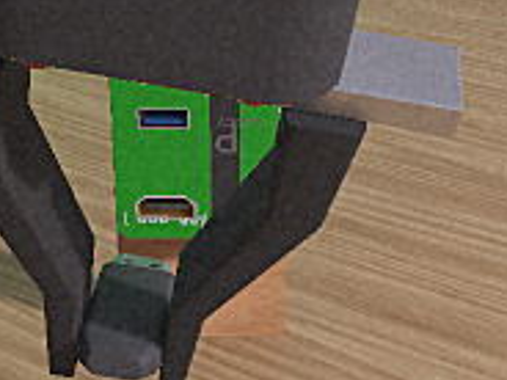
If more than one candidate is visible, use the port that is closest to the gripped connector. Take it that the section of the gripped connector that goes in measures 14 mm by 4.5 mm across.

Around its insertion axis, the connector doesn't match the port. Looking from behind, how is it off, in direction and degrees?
Clockwise by 10°

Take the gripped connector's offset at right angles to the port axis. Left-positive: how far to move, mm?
-1.7 mm

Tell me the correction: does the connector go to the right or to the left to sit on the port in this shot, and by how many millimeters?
To the right, 1.7 millimeters

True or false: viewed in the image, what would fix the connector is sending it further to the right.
True
